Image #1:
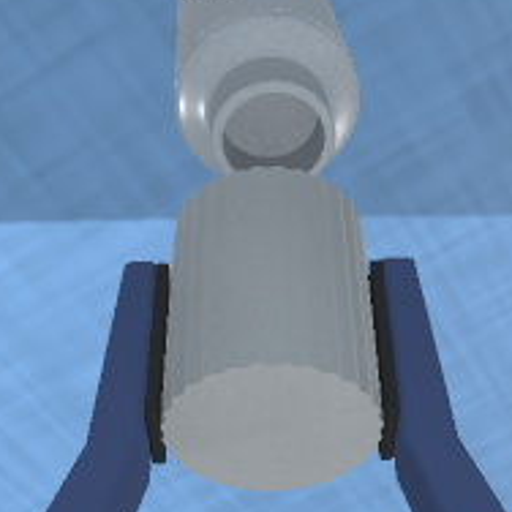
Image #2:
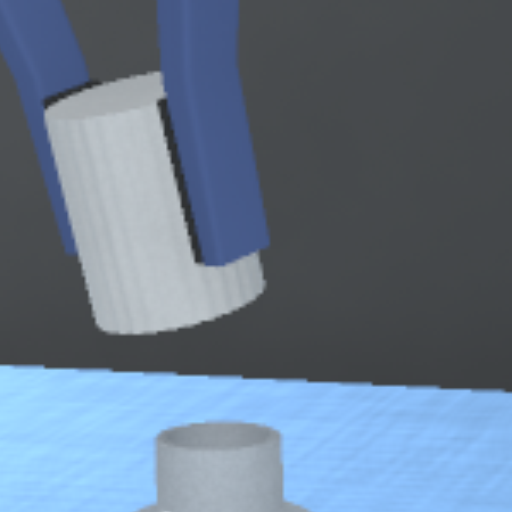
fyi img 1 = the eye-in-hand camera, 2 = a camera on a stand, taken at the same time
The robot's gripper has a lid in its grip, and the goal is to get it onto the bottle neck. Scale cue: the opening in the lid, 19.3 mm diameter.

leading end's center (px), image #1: (268, 238)
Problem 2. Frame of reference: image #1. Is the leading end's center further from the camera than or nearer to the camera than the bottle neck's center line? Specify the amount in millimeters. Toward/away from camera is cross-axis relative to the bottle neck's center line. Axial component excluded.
further, 4 mm
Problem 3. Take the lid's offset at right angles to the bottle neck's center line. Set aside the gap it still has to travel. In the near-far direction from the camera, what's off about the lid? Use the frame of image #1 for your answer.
It's too far from the camera.
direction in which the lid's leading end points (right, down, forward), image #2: [0.22, 0.93, 0.30]
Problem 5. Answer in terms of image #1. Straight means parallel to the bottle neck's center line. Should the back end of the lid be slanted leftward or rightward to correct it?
It should be slanted rightward.
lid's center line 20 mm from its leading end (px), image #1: (270, 357)
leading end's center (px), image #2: (180, 303)
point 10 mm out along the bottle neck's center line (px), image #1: (278, 171)
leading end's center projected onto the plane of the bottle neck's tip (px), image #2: (184, 438)
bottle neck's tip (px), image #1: (273, 139)
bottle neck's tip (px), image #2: (218, 435)
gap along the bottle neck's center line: 20 mm
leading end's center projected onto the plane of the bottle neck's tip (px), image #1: (260, 169)
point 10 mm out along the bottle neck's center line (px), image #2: (216, 366)
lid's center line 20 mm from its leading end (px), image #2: (148, 168)
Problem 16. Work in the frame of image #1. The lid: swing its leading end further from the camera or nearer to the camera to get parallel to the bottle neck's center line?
further
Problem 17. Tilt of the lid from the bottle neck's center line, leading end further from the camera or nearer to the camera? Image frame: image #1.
nearer
